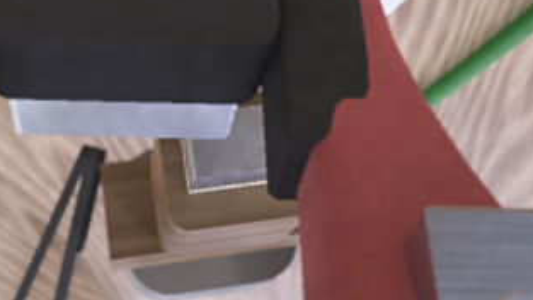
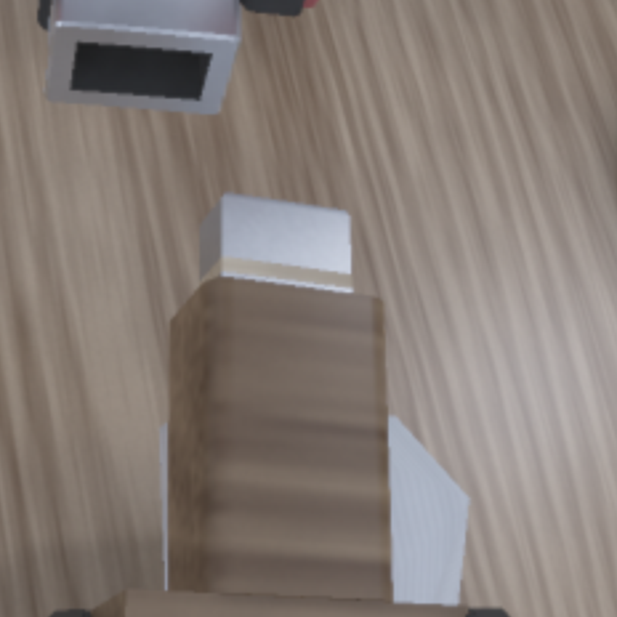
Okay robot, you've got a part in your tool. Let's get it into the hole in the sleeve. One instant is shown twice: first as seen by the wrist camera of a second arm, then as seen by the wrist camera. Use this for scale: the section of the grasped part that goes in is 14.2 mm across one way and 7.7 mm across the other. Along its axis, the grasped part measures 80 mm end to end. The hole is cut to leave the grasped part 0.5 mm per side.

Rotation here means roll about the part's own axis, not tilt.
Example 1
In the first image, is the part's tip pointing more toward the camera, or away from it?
Toward

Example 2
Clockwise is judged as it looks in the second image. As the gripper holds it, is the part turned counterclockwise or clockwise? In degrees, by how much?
21° clockwise

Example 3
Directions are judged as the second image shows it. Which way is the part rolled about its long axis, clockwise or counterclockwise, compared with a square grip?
Clockwise

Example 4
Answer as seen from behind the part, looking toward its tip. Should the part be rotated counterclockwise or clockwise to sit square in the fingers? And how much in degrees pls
21° counterclockwise
